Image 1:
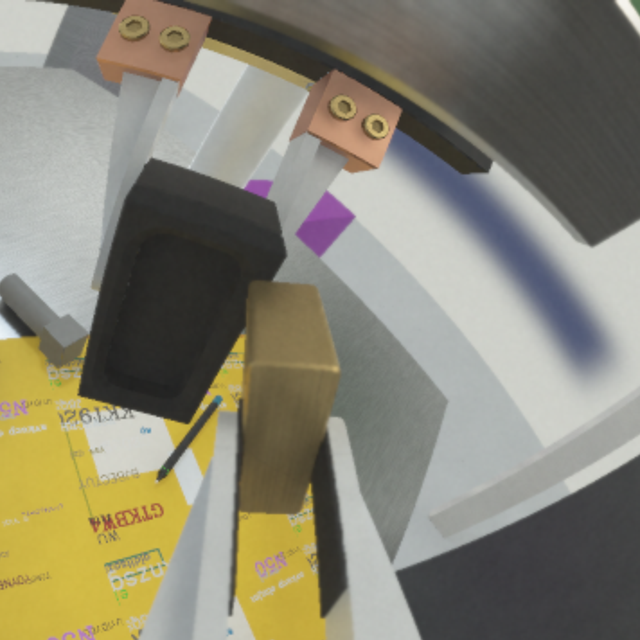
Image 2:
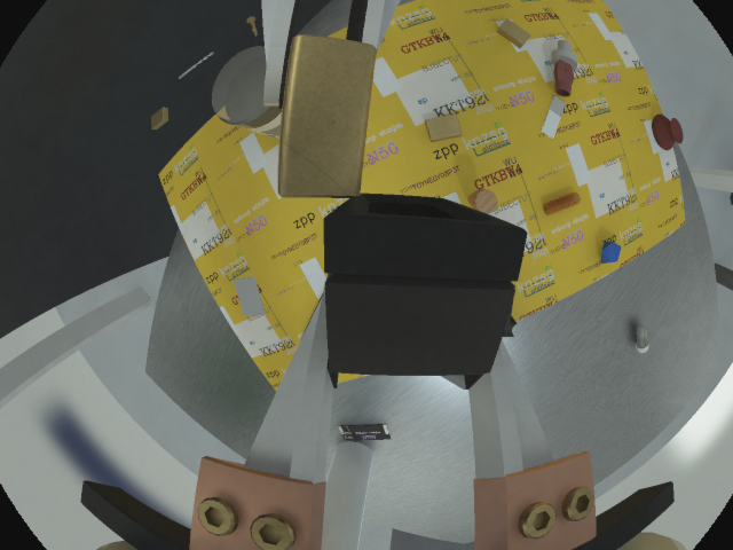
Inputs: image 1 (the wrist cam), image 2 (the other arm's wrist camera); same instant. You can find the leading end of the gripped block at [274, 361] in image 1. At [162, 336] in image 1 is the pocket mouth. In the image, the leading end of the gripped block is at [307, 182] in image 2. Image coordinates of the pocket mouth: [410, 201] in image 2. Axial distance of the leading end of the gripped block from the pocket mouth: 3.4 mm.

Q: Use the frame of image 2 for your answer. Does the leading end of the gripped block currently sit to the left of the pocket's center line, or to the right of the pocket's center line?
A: Left
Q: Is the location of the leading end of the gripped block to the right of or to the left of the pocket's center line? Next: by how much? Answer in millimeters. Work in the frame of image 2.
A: Left, 19 mm
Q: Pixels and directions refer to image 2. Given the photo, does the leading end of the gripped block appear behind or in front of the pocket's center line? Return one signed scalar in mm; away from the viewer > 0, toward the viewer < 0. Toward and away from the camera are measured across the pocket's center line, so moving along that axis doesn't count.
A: -4
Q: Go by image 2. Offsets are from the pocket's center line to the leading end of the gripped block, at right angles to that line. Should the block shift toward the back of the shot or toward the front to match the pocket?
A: Toward the back
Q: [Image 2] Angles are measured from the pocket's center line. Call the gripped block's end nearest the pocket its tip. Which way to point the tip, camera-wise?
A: Toward the camera.
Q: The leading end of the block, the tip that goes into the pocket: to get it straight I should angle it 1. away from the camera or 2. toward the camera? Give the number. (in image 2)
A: 2
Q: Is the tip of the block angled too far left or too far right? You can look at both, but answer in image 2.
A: Too far left
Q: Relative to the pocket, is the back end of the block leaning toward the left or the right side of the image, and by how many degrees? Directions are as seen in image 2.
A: Toward the right side, 4 degrees
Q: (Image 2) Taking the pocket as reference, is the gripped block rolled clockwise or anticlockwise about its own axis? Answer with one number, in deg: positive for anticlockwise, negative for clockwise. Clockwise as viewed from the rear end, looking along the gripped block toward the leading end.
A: +21
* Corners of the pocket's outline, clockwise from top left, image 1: [144, 232], [250, 268], [176, 410], [98, 389]
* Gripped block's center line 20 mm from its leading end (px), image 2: [317, 74]
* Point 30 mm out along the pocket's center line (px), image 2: [415, 59]
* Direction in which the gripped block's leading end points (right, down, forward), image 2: [-0.11, 0.89, 0.44]
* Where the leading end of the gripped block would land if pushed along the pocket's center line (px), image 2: [307, 201]
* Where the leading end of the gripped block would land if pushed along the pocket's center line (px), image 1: [273, 348]
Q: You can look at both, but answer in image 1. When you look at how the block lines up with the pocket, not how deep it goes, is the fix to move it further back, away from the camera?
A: No
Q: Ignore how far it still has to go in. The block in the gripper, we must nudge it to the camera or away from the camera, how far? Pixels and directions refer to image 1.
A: To the camera, 2 mm.
